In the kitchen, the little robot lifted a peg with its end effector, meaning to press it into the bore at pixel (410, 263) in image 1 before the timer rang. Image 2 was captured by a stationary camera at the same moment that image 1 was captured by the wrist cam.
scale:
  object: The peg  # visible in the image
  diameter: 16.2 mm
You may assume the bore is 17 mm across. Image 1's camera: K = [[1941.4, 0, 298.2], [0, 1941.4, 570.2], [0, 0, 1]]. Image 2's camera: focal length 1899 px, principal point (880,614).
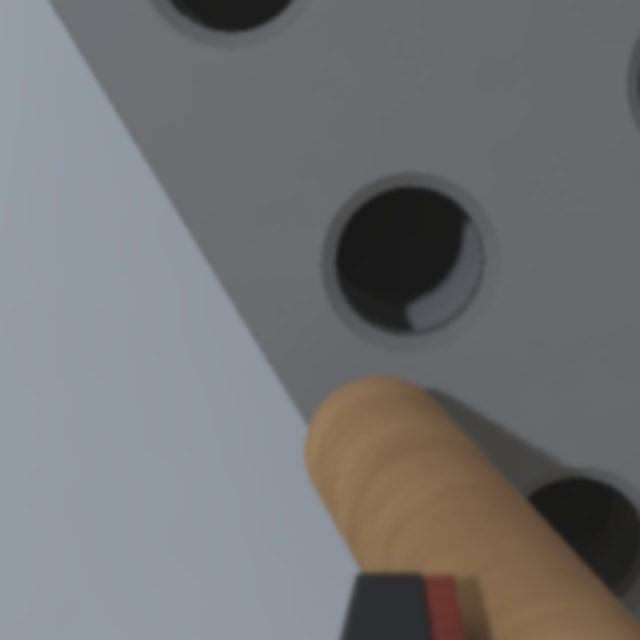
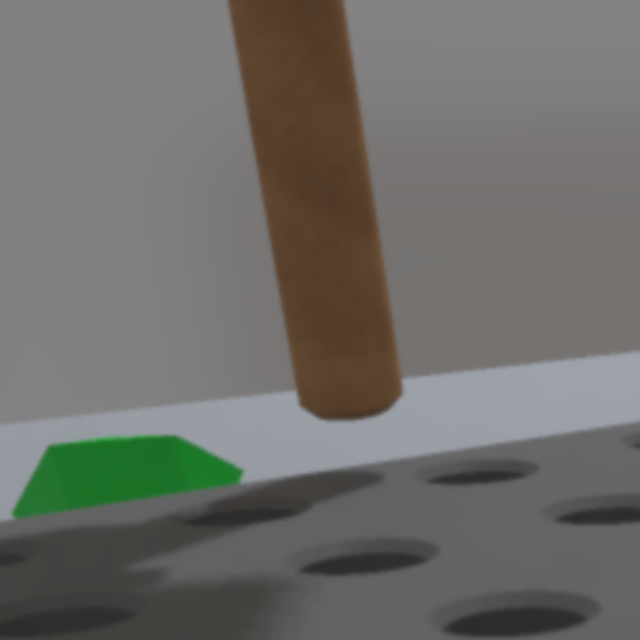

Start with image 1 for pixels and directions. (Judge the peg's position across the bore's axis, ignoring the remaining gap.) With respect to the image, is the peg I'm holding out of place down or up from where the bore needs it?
down
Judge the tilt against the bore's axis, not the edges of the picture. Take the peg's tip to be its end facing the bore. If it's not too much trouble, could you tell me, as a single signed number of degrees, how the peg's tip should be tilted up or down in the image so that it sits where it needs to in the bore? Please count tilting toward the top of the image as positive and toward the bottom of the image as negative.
-3°
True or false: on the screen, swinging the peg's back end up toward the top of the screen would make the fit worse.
False
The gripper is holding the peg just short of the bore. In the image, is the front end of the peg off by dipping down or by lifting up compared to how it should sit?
up
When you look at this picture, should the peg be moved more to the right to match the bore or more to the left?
right
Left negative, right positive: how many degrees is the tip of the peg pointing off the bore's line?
-8°
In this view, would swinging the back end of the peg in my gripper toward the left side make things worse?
No
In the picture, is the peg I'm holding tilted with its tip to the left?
Yes
